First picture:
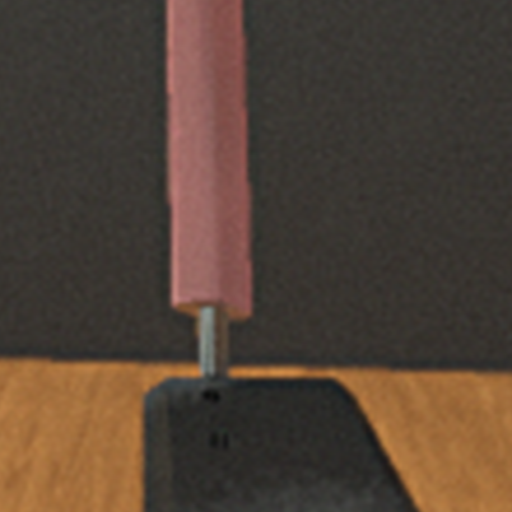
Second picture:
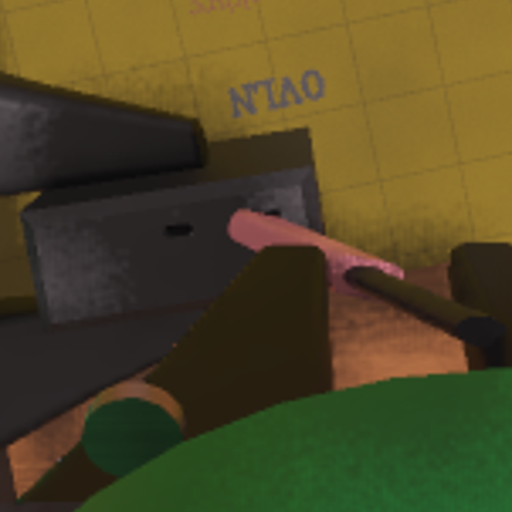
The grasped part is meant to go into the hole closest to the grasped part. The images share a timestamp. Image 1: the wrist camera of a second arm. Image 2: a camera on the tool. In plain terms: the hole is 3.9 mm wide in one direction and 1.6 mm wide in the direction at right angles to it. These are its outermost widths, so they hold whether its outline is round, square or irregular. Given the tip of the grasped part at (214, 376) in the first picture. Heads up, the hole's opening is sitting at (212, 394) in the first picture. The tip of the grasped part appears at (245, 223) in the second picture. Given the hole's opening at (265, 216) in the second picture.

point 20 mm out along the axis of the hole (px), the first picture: (214, 129)
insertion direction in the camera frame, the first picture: [0.00, 0.98, 0.21]
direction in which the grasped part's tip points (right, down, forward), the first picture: [0.02, 0.98, -0.18]
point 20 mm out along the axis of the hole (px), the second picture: (261, 258)
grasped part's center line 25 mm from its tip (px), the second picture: (323, 259)
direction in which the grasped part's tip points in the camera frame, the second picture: [-0.39, -0.04, 0.92]
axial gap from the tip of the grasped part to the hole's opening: 2.0 mm
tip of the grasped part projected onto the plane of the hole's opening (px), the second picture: (246, 219)
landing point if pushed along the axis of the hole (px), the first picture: (214, 403)
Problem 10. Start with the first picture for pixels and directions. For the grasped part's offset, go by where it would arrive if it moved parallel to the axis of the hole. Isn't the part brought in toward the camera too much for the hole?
Yes
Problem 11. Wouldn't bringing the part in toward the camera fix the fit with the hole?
No
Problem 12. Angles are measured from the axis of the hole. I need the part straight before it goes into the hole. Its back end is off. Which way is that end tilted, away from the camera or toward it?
Away from the camera.
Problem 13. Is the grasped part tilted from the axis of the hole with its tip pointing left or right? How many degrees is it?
2° right
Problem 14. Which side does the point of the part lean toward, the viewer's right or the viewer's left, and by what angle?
The viewer's right, 2°
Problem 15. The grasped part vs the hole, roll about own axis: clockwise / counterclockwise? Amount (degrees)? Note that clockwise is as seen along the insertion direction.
Unclear from this view: probably between 30° clockwise and 0°. A closer look or another angle would help.
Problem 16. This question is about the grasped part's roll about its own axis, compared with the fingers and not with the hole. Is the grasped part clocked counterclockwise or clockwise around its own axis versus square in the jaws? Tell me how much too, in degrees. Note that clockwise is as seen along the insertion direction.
Unclear from this view: probably between 22° clockwise and 8° counterclockwise. A closer look or another angle would help.
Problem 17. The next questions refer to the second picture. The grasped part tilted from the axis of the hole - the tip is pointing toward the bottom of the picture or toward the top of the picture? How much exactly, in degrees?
4° down
